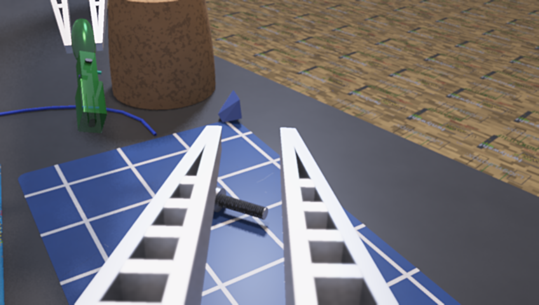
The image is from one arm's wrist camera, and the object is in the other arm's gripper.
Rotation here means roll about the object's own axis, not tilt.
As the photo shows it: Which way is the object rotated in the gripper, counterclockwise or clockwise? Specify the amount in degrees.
Clockwise, 18 deg

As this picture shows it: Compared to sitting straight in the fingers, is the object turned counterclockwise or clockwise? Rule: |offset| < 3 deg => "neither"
Clockwise

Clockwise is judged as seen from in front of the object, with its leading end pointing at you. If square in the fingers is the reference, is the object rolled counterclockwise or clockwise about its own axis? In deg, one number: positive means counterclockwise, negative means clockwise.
-18

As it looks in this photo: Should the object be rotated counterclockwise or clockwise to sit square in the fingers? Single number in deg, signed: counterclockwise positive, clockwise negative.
18
